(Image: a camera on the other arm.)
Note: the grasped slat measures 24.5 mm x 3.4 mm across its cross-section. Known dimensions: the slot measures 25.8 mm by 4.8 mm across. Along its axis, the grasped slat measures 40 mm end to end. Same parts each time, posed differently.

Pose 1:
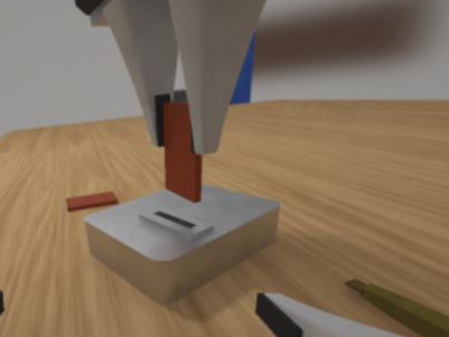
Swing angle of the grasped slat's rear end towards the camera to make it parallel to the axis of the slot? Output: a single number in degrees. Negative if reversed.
-0.9

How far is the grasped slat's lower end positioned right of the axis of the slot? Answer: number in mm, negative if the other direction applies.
+4.2

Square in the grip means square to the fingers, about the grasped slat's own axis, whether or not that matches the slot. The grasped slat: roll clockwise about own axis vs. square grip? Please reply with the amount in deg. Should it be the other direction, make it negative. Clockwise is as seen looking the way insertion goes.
0.0

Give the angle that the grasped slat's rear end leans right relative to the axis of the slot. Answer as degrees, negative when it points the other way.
+0.8

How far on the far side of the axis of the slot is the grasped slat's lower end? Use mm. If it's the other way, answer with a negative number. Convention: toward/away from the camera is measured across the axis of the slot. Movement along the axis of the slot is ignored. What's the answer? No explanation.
+3.9

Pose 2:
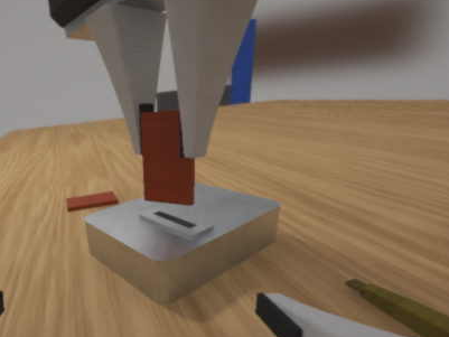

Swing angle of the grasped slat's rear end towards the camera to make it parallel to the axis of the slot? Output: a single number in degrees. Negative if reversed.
+5.7

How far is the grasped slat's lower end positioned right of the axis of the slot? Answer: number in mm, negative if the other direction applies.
-2.2

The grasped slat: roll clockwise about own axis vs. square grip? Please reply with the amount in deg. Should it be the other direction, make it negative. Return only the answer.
-19.4

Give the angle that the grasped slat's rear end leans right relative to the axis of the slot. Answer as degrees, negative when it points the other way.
+1.1

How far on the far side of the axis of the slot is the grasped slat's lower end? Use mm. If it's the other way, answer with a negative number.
+1.2

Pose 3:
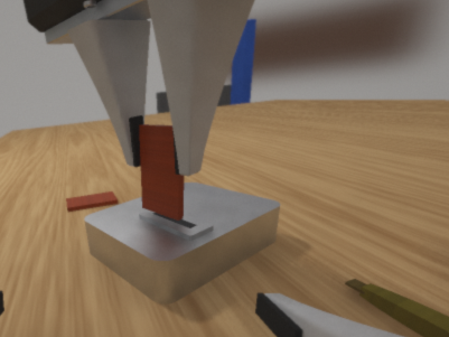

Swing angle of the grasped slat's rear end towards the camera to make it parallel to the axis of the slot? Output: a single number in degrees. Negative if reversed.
+1.2

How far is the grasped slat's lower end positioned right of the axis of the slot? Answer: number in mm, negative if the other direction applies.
-5.6

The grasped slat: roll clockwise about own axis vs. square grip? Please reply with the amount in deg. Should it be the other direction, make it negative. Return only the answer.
0.0

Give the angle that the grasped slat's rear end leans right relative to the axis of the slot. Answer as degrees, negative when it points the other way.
+2.0

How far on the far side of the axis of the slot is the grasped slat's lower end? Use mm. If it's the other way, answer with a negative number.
+2.1

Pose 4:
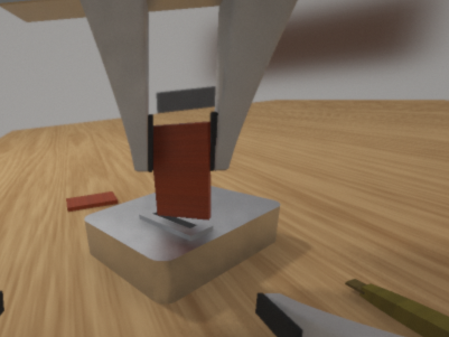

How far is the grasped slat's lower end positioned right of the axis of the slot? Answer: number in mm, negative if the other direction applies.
+4.5

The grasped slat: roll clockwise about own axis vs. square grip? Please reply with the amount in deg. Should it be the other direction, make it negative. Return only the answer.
+23.7

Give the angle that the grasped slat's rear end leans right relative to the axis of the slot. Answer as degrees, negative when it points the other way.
-1.8

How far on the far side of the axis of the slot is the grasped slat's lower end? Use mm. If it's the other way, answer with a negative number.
-4.5

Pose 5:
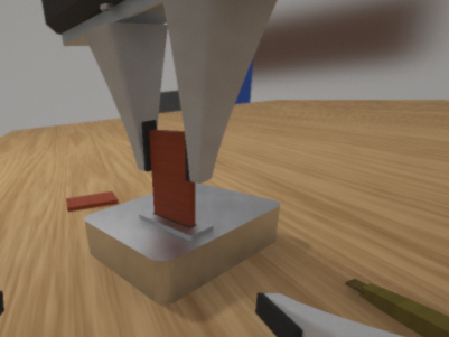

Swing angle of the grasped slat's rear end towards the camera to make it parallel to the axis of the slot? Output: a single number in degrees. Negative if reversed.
0.0

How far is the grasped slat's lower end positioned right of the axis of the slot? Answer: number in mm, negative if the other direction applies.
0.0

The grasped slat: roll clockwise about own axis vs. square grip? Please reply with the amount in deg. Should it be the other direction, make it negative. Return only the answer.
0.0

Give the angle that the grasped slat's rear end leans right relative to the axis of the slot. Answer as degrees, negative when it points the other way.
0.0

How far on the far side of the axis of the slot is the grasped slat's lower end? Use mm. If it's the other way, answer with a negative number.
0.0
